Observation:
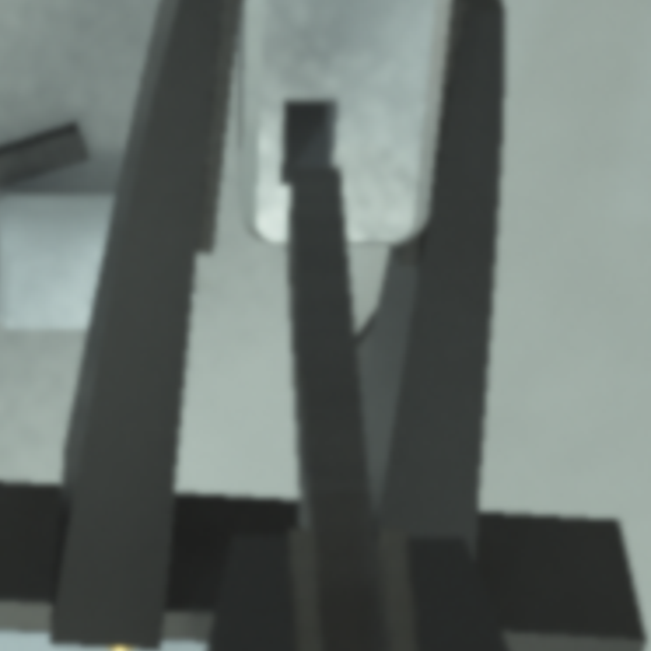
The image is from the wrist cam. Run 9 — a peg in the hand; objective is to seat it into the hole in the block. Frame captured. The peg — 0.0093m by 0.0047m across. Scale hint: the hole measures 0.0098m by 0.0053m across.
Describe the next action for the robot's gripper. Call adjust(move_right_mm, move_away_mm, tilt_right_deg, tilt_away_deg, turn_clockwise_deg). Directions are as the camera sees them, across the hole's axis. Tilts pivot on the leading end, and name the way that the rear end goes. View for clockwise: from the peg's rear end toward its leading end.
adjust(0.0, 0.0, 0, 0, 0)

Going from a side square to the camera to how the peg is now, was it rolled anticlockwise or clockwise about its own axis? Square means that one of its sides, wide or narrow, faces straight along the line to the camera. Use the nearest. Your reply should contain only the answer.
clockwise

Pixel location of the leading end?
(313, 207)

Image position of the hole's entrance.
(308, 143)

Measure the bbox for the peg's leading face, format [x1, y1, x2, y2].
[285, 165, 341, 248]

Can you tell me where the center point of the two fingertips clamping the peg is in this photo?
(341, 602)

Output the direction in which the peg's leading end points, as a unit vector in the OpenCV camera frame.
[0.01, -0.72, 0.69]

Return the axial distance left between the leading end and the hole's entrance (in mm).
11 mm

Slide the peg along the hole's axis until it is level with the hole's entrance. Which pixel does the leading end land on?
(308, 143)

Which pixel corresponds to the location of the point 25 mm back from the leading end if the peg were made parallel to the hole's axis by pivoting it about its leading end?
(324, 378)

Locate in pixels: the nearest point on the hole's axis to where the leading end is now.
(313, 207)
